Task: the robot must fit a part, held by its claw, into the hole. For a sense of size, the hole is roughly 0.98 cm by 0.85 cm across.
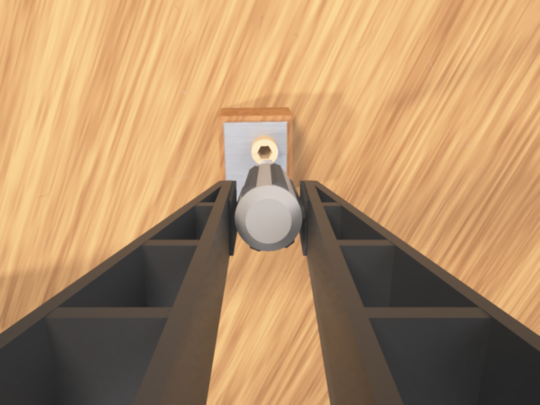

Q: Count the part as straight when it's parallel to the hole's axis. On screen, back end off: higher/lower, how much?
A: Higher, 10.0°
